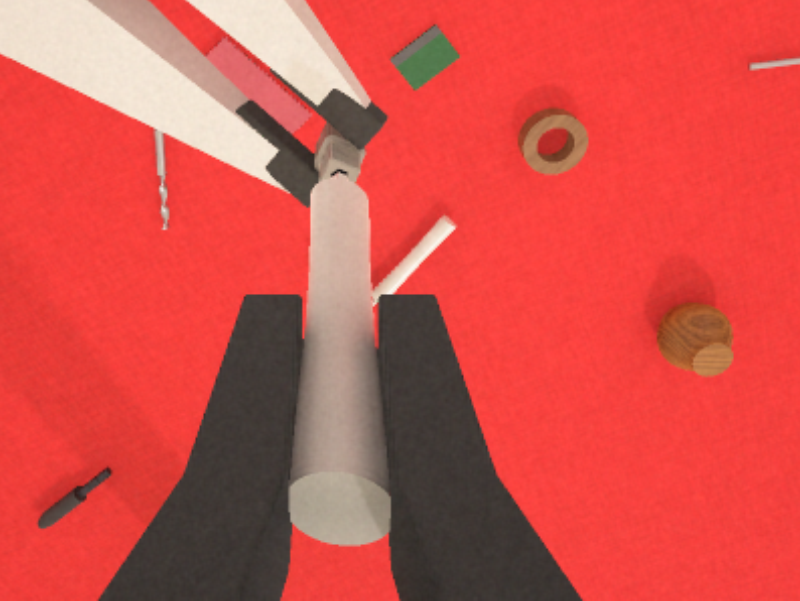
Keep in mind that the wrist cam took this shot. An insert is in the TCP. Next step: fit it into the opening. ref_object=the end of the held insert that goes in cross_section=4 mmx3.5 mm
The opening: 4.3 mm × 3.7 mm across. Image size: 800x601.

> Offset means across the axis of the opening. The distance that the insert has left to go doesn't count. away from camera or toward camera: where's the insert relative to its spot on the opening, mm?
toward camera, 8 mm

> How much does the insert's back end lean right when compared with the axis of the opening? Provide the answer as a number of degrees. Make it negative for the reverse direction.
0

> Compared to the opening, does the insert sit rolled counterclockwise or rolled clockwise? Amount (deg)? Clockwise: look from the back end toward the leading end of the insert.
Hard to tell from this view: probably between 20 deg clockwise and 10 deg counterclockwise. I'd look again from closer, or from another side.
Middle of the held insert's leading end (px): (339, 180)
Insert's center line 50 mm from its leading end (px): (340, 330)
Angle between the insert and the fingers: 0 deg
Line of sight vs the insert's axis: 24 deg
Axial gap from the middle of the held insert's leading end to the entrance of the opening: 1.9 cm
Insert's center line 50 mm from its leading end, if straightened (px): (339, 331)
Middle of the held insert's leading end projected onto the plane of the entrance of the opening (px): (339, 146)
